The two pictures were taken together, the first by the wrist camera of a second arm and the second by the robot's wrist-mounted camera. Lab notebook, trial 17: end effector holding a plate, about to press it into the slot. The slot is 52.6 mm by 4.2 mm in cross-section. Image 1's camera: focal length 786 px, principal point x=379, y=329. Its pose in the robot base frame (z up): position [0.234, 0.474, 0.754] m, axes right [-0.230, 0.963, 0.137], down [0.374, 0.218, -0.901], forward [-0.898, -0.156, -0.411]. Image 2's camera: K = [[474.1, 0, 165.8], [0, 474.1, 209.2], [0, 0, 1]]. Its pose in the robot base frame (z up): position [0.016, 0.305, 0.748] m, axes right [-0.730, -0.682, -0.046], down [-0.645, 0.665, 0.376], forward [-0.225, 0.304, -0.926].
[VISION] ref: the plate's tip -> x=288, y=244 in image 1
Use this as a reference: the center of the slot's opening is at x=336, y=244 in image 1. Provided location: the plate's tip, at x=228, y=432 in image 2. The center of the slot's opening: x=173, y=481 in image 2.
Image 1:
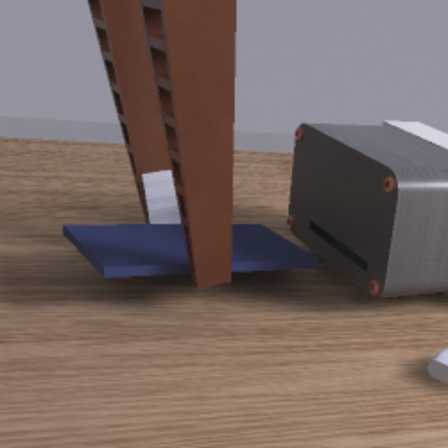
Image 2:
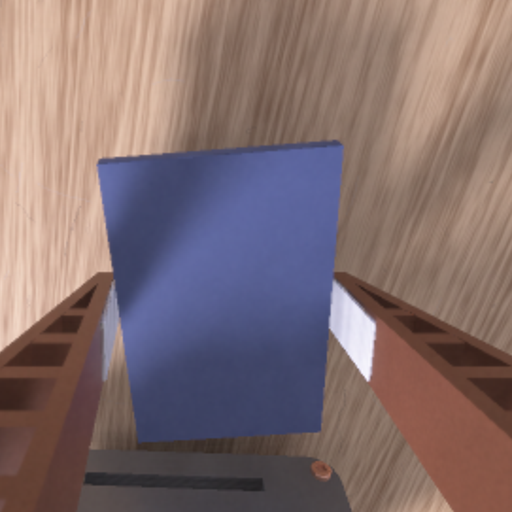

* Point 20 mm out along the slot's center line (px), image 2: x=173, y=430
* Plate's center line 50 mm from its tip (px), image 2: x=223, y=288
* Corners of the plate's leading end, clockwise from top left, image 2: x=139, y=432, x=317, y=421, x=320, y=432, x=138, y=443
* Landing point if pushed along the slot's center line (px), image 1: x=319, y=243

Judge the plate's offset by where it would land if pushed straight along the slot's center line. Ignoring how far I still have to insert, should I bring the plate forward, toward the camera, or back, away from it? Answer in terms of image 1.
I should bring it forward.

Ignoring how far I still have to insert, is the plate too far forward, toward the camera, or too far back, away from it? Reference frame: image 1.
It's too far back.
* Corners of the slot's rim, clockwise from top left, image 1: x=310, y=219, x=368, y=262, x=366, y=272, x=309, y=228
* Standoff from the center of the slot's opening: 14 mm

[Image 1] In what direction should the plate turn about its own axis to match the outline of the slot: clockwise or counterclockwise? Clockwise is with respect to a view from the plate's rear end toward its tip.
Clockwise
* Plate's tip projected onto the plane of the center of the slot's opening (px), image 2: x=226, y=468
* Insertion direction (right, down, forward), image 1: [0.86, -0.10, 0.50]

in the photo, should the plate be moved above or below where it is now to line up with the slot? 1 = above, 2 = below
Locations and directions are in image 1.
2

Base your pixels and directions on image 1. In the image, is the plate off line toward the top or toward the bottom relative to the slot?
Toward the top
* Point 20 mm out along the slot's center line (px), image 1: x=292, y=246
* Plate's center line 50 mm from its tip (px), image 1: x=174, y=247

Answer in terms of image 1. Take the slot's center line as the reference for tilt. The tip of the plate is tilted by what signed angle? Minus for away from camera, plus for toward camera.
-5°

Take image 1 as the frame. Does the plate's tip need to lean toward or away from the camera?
It needs to lean toward the camera.

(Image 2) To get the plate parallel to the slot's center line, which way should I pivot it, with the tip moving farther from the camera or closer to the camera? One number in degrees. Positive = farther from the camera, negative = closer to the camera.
-3
